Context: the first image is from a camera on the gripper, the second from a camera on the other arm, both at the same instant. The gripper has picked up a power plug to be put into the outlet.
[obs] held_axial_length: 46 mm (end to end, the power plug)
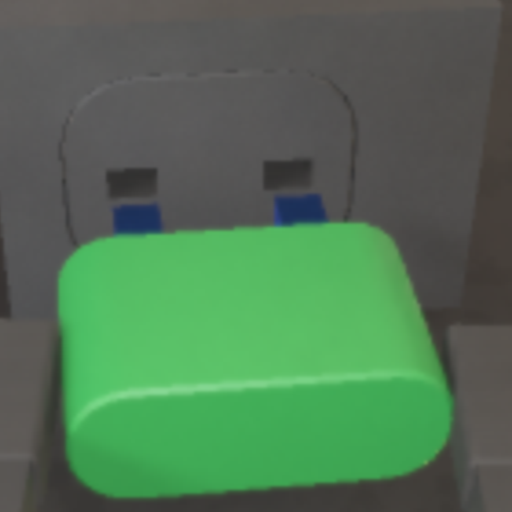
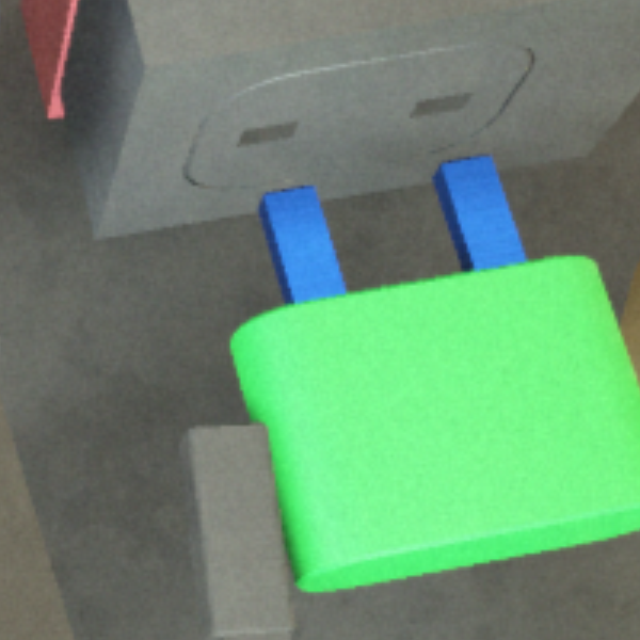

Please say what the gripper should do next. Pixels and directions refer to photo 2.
It's lined up and straight, so slide it straight in.
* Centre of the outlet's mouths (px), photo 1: (210, 178)
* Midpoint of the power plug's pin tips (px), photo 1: (216, 210)
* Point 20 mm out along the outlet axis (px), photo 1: (227, 261)
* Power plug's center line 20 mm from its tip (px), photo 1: (234, 298)
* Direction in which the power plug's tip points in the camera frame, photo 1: [-0.13, -0.64, 0.76]
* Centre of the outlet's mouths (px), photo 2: (354, 119)
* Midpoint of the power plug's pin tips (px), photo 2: (372, 178)
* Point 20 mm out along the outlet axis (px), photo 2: (401, 269)
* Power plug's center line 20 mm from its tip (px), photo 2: (420, 331)
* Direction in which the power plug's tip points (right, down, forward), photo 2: [-0.19, -0.91, 0.38]
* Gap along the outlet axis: 8.0 mm
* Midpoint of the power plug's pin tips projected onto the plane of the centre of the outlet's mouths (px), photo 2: (354, 119)
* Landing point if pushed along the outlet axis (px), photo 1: (210, 179)

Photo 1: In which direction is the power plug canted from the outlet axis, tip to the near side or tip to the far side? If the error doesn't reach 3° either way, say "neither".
neither
